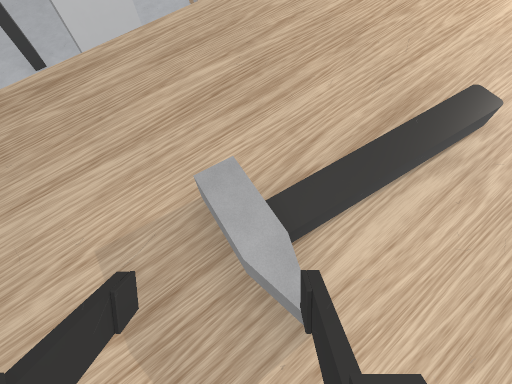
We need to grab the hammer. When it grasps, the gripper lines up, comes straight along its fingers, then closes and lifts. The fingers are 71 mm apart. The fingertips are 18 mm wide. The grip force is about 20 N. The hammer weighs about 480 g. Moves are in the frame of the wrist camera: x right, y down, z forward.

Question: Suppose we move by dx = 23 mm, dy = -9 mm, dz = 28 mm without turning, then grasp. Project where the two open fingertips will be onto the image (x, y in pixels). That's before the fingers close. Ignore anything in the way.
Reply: [202, 254] and [336, 253]

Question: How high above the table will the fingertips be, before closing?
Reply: 16 mm

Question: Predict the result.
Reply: It's held firmly, and lifts cleanly.
